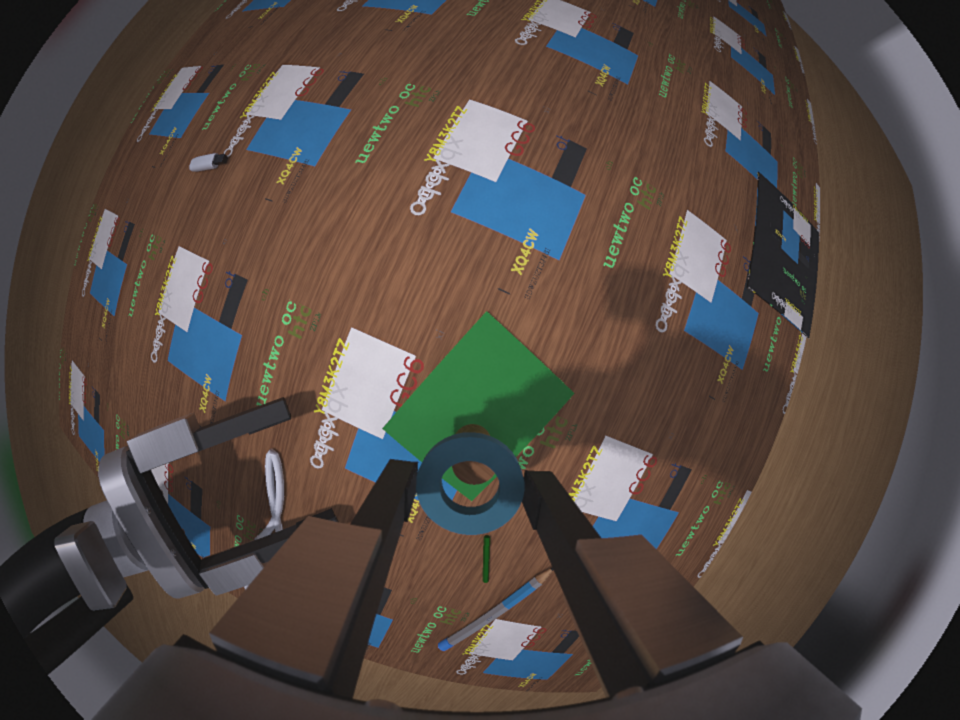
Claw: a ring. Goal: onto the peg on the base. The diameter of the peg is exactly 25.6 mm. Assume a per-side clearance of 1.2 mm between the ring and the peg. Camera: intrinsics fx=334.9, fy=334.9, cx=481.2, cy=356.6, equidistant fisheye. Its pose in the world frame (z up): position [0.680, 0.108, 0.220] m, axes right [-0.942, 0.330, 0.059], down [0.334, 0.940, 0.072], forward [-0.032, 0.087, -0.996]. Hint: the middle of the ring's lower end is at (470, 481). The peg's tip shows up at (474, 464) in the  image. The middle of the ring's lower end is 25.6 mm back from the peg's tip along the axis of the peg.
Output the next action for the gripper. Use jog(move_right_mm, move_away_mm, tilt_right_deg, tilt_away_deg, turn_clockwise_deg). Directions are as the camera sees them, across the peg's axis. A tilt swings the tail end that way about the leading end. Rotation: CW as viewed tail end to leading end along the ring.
jog(2.9, 1.8, 3, 4, 0)

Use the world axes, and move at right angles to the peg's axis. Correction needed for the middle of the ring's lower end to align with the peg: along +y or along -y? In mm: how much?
+y, 2.5 mm

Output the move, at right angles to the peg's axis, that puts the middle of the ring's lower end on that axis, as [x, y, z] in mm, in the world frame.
[-2.4, 2.5, 0.0]

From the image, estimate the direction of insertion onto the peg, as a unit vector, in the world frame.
[0.00, 0.00, -1.00]

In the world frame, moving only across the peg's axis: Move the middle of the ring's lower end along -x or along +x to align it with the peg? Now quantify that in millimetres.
-x, 2.4 mm
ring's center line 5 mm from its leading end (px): (470, 485)
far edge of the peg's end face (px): (476, 484)
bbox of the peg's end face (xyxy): [451, 443, 497, 484]
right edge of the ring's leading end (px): (522, 477)
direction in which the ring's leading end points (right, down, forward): [0.00, -0.01, 1.00]
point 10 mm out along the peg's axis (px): (475, 471)
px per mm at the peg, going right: 1.8
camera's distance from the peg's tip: 19.1 cm
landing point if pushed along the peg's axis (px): (469, 462)
